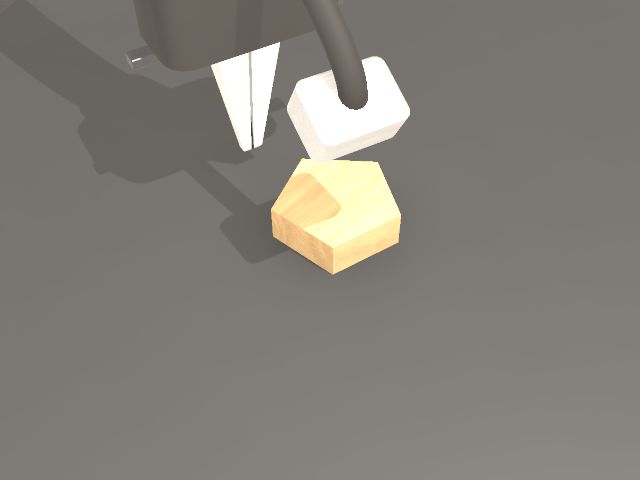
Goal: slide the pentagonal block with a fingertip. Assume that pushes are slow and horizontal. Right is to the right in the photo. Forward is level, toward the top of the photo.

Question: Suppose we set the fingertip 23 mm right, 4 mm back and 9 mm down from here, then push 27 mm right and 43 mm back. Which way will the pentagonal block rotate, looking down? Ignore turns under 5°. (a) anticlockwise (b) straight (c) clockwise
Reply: b
